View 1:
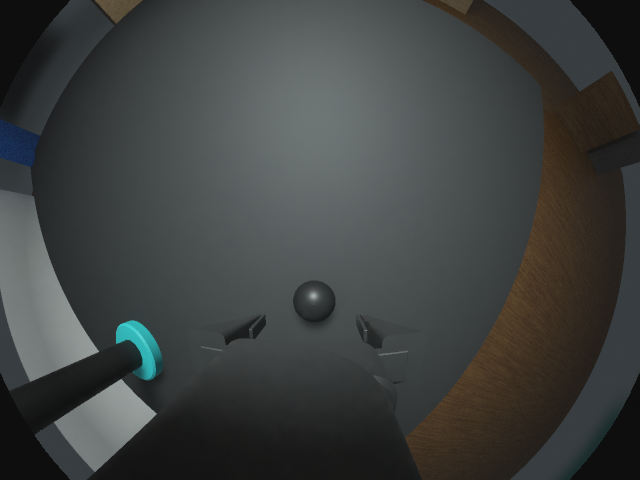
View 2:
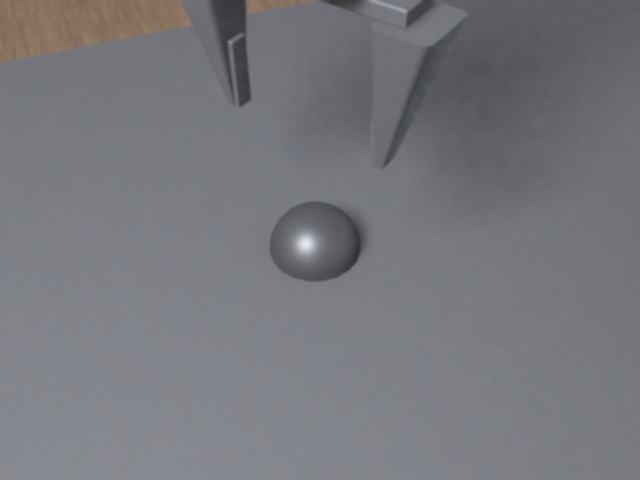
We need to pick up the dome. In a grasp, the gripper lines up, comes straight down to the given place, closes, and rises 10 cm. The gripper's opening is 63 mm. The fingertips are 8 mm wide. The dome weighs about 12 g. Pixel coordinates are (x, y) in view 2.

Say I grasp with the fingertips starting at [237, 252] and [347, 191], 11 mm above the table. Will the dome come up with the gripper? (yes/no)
no
